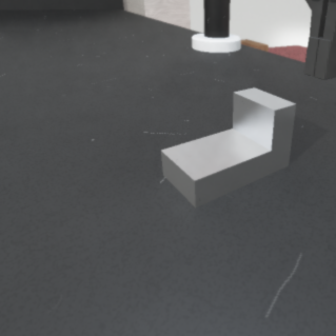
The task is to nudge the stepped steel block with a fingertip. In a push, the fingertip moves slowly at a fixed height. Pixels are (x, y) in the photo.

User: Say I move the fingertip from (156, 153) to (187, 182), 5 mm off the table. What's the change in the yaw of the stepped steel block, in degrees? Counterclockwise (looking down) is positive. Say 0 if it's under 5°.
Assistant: 37
